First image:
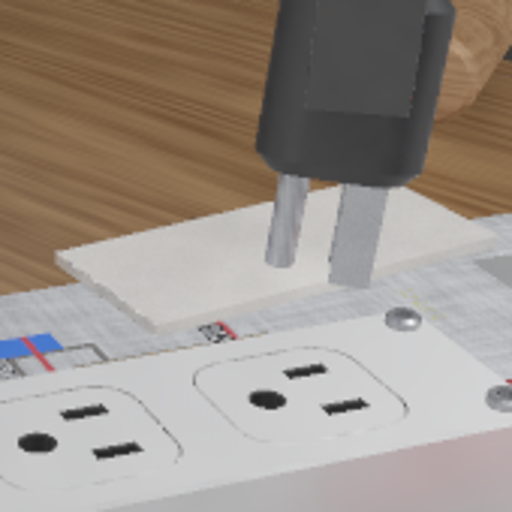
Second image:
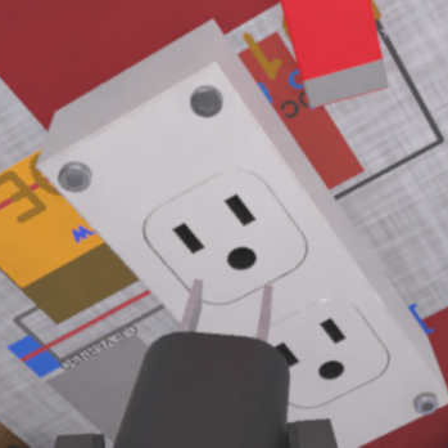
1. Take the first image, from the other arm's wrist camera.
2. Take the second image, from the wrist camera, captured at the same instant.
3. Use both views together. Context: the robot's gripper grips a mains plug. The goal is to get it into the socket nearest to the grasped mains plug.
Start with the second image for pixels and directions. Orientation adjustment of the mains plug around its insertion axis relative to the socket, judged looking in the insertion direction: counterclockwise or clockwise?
counterclockwise
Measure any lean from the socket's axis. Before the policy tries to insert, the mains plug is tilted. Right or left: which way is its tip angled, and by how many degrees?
Right, 10.3 degrees
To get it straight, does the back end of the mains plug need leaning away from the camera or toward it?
Away from the camera
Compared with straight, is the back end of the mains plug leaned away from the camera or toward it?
Toward the camera
